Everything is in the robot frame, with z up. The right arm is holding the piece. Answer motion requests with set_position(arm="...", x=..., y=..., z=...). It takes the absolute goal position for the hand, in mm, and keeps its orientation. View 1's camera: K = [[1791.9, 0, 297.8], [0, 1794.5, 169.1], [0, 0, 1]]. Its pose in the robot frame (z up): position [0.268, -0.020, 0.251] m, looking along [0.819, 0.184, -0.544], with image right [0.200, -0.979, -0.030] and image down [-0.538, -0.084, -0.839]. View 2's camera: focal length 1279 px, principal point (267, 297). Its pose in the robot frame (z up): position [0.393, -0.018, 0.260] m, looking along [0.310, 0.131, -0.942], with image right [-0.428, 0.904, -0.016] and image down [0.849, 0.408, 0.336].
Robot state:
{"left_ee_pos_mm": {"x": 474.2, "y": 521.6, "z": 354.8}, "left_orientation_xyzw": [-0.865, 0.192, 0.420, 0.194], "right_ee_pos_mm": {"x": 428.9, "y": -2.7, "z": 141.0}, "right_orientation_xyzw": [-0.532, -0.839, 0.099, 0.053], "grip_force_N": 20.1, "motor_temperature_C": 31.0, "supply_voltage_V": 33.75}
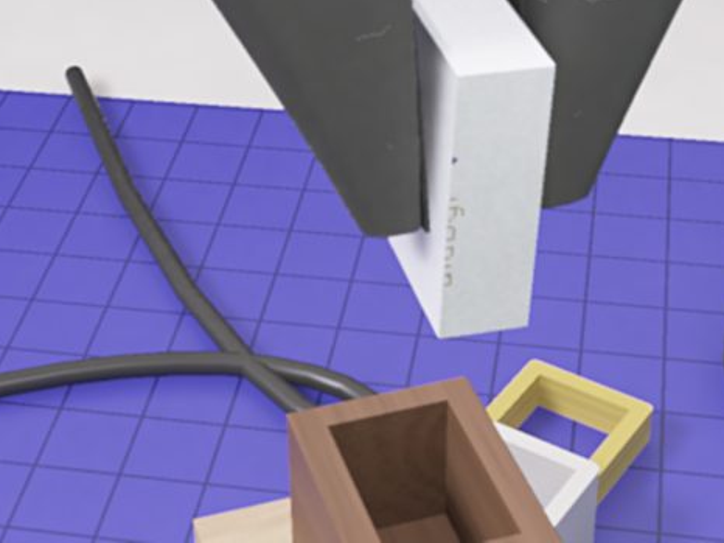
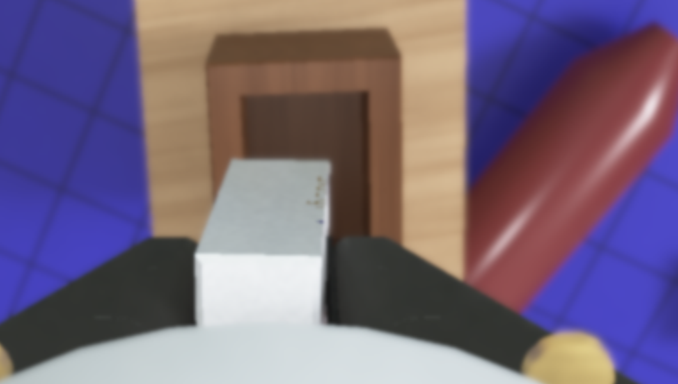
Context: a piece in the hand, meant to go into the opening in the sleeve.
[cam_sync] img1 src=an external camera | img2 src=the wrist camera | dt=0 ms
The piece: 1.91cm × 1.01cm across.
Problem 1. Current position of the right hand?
{"x": 428.9, "y": -2.7, "z": 141.0}
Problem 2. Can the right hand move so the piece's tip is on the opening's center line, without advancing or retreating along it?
set_position(arm="right", x=429.1, y=1.1, z=141.0)
